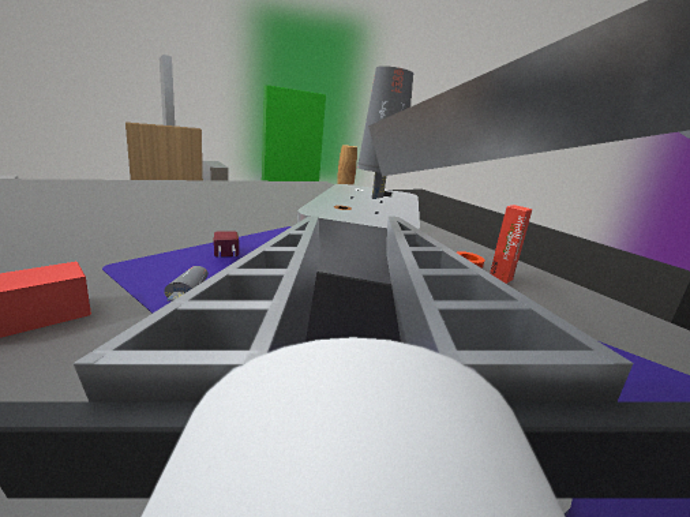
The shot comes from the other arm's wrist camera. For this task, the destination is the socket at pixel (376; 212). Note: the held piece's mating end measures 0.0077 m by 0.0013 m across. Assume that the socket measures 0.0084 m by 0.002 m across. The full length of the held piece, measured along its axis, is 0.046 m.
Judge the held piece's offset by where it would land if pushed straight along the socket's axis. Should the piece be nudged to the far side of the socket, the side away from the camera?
Yes
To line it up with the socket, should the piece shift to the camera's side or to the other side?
the other side
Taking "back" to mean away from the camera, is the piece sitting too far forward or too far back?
too far forward
